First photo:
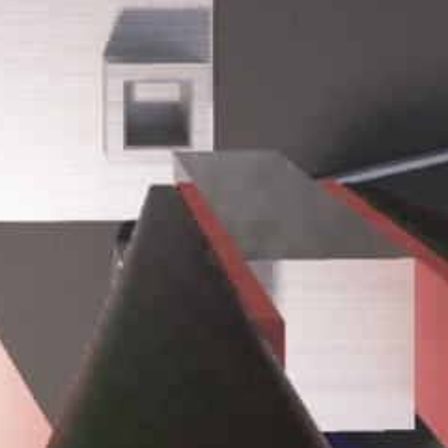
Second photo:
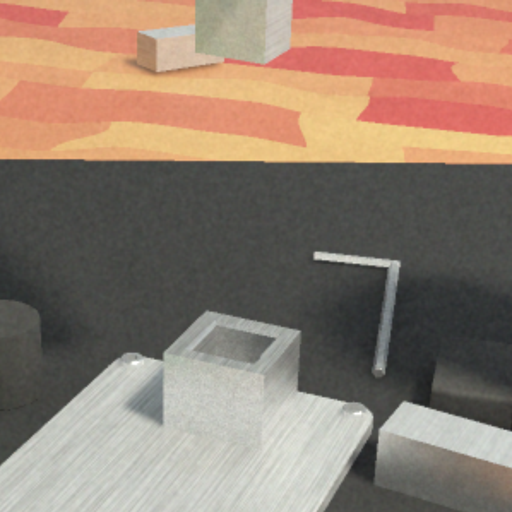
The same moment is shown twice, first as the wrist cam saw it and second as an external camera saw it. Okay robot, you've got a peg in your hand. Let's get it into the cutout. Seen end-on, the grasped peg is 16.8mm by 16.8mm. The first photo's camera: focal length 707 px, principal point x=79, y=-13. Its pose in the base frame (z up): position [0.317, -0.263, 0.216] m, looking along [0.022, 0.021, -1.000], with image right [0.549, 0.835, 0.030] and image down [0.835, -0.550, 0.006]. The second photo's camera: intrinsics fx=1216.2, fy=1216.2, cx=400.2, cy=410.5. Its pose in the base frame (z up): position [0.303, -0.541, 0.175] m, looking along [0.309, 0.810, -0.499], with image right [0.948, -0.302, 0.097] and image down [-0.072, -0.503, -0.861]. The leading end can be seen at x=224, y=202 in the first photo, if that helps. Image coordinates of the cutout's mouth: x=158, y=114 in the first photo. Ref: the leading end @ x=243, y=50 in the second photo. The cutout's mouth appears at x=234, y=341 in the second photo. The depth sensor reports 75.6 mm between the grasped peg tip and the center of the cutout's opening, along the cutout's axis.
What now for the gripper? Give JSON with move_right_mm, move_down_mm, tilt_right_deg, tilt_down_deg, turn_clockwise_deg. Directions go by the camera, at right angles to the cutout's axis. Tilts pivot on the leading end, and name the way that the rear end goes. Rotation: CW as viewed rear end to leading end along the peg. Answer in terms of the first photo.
{"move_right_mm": 0.0, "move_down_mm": 0.0, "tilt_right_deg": 0, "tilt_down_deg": 0, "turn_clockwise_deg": 0}
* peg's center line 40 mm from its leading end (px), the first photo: x=312, y=321
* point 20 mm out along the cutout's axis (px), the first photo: x=170, y=130
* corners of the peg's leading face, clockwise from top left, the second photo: x=195, y=52, x=223, y=37, x=290, y=48, x=264, y=64
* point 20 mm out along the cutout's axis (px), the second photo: x=236, y=271
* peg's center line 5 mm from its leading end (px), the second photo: x=244, y=28
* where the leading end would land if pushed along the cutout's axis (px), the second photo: x=234, y=341
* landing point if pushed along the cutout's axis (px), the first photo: x=158, y=114
